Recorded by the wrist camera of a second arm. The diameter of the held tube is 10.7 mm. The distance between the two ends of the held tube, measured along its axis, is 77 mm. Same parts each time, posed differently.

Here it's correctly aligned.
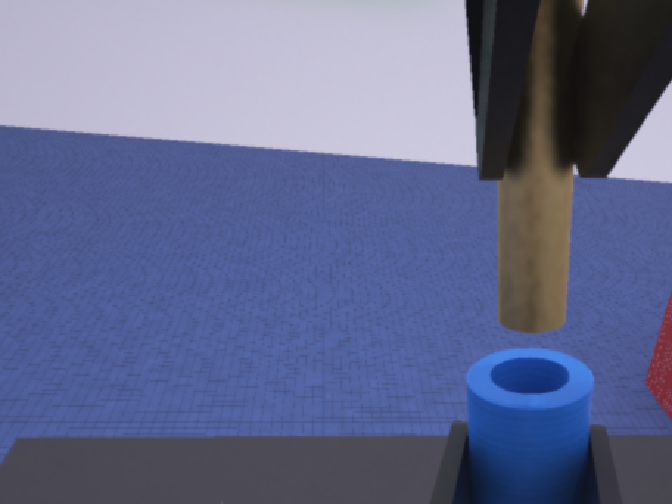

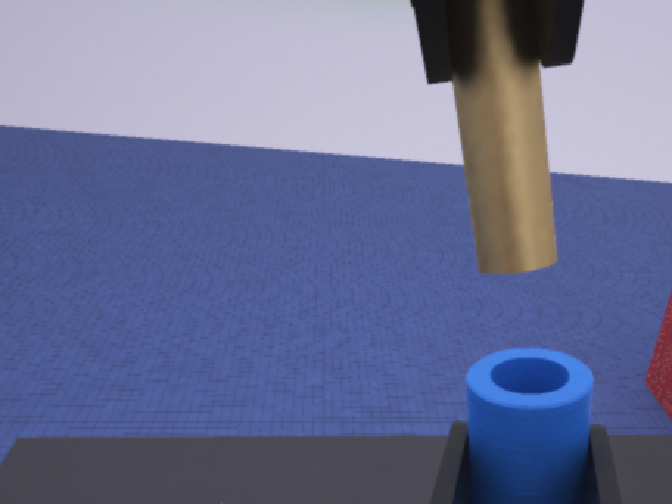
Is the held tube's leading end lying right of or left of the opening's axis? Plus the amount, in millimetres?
left, 2 mm

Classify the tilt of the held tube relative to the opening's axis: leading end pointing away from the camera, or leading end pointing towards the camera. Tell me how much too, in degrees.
towards, 8 deg

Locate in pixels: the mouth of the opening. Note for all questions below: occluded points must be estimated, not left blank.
[529, 374]

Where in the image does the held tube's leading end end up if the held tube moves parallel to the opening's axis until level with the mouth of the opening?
[515, 410]

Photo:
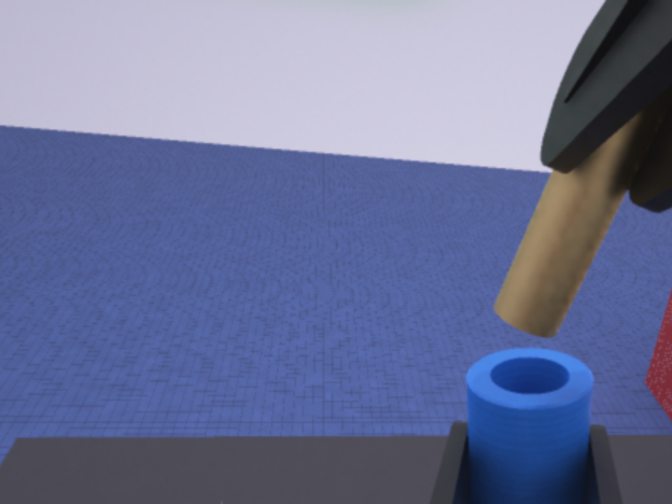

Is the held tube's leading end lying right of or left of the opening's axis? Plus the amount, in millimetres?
left, 1 mm

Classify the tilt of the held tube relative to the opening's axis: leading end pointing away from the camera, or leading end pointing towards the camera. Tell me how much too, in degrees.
towards, 3 deg

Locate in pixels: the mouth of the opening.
[529, 374]

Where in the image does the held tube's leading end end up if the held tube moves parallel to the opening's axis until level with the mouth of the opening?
[524, 380]

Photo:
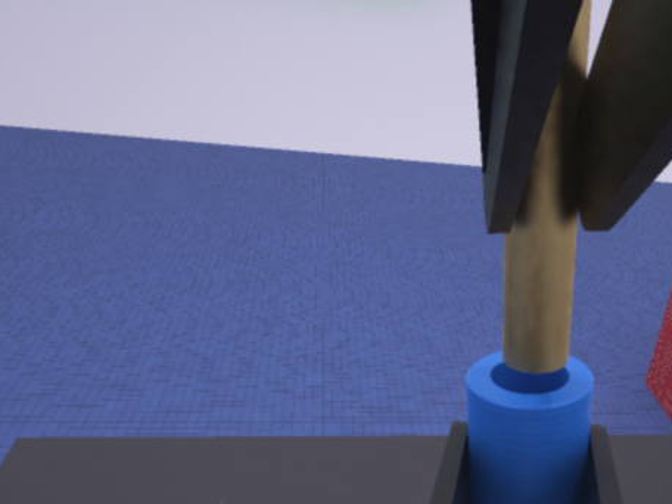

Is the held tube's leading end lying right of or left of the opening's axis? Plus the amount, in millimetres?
right, 1 mm

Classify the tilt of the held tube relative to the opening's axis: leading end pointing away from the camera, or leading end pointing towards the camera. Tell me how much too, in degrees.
0 deg

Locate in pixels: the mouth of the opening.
[529, 374]

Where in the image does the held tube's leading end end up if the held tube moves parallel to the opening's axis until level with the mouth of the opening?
[534, 374]

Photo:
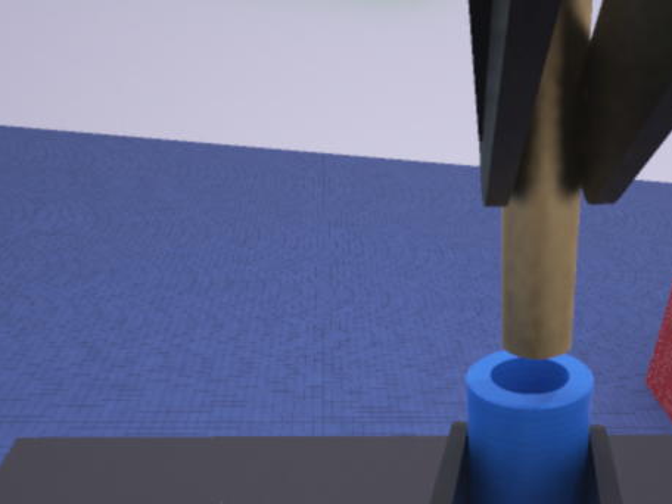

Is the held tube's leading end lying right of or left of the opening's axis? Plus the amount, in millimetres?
right, 1 mm

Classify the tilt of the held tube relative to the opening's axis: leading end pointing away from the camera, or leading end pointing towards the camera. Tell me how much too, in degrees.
0 deg

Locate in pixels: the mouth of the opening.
[529, 374]

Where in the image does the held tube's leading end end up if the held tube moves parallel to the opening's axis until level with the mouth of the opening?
[534, 388]

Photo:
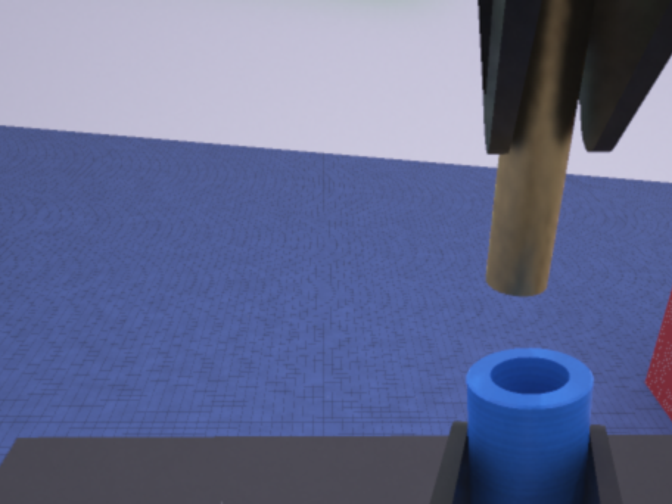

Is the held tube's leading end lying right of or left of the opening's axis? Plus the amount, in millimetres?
left, 3 mm

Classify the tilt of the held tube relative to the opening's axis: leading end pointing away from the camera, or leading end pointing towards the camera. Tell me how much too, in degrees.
away, 6 deg

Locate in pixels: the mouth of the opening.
[529, 374]

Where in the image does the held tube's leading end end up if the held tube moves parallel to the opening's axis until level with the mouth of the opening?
[515, 341]
